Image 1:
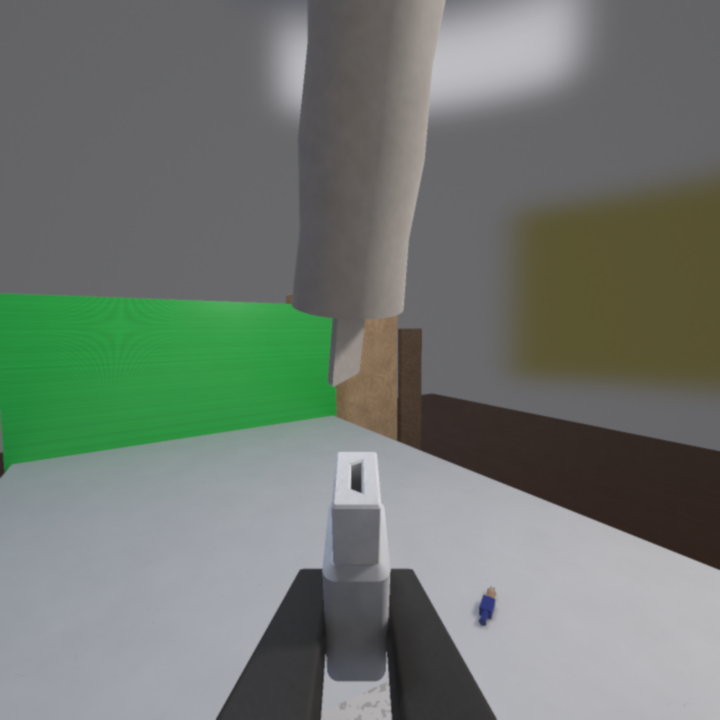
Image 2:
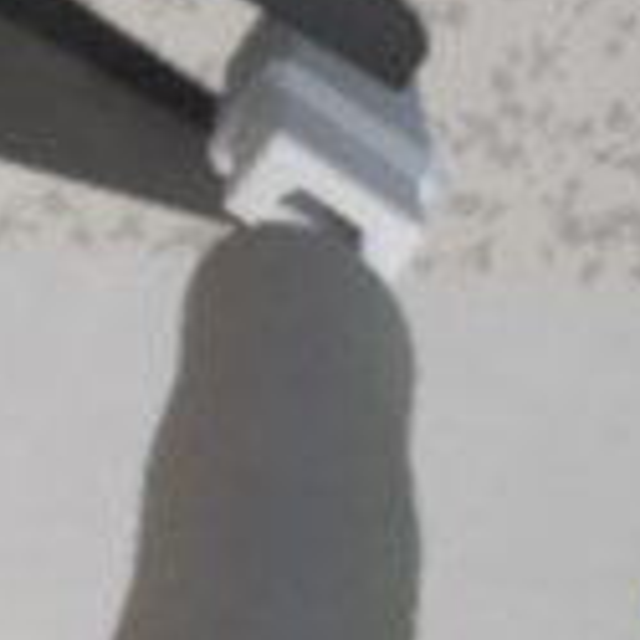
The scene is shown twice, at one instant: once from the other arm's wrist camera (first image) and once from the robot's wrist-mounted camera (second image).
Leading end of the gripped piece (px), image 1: x=342, y=378
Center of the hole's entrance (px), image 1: x=356, y=475
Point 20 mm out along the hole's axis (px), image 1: x=356, y=342
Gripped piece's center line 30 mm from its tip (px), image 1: x=369, y=85
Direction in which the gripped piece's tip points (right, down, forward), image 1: [-0.10, 0.94, 0.32]
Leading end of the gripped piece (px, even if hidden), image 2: x=305, y=268
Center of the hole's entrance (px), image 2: x=325, y=217
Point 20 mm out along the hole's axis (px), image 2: x=328, y=345
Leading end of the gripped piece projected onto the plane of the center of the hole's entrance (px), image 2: x=306, y=174
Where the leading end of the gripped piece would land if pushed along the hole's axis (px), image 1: x=344, y=488
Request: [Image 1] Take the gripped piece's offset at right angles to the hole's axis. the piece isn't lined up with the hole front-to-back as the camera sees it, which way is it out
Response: forward, toward the camera
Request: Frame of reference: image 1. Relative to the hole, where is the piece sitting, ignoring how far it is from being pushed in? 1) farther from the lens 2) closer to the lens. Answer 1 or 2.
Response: 2
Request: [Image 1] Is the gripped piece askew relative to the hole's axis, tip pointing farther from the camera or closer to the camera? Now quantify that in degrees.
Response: Closer, 1°
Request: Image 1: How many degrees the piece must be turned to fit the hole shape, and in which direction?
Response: 31° counterclockwise
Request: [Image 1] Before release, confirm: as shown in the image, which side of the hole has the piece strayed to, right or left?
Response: Left
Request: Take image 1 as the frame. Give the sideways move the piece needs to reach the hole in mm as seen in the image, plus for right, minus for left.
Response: +1.7 mm
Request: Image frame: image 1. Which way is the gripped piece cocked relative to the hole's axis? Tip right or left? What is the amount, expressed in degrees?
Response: Left, 6°
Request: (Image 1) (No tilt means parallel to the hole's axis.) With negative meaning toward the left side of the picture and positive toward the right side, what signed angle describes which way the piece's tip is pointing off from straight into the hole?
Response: -6°
